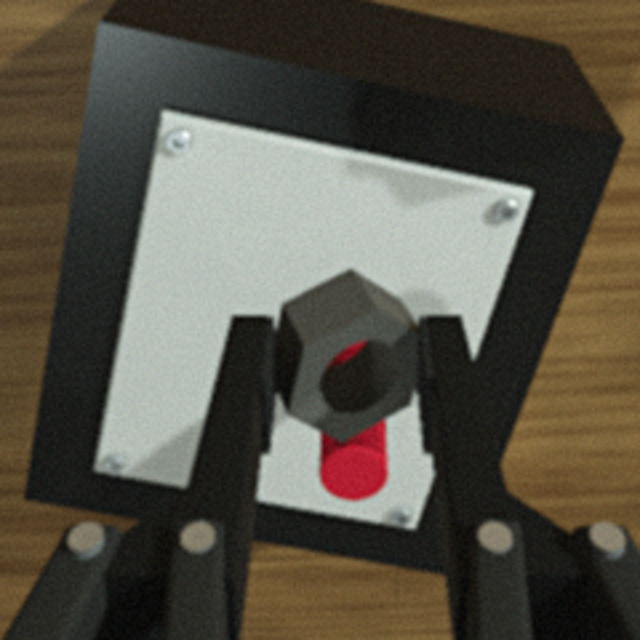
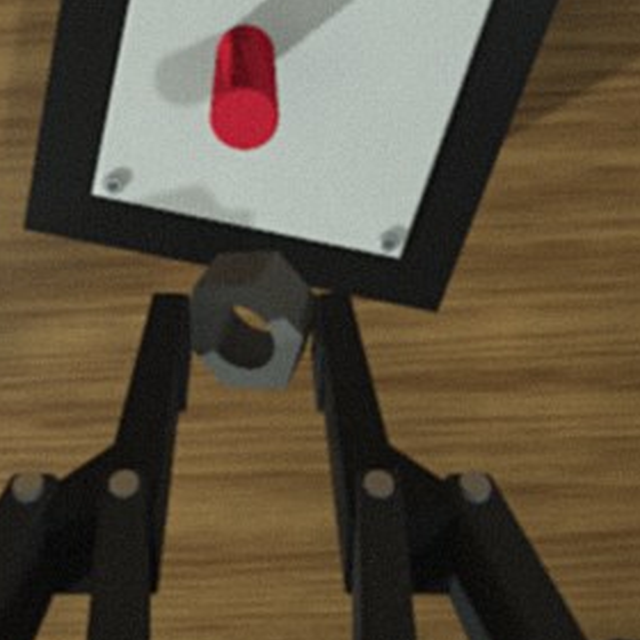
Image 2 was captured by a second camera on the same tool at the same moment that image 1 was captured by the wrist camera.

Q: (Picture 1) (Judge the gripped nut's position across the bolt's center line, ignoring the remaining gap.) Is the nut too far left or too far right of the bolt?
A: left
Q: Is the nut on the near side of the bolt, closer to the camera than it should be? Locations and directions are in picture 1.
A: Yes
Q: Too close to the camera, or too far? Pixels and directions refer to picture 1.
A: Too close.
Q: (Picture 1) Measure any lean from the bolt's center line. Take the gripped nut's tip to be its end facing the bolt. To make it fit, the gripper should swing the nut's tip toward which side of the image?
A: Right
